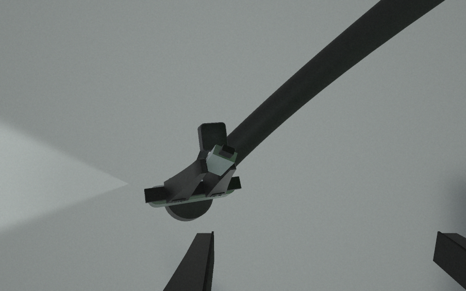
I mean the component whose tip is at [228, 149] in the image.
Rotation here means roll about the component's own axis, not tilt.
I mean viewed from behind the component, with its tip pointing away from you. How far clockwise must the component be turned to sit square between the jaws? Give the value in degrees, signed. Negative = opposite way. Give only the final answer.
29

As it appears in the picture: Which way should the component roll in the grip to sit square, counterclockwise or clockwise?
Counterclockwise

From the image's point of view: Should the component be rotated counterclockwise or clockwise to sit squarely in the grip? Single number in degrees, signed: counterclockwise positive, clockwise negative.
29

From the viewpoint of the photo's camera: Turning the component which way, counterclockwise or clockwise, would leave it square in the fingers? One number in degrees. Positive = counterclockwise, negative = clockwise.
29
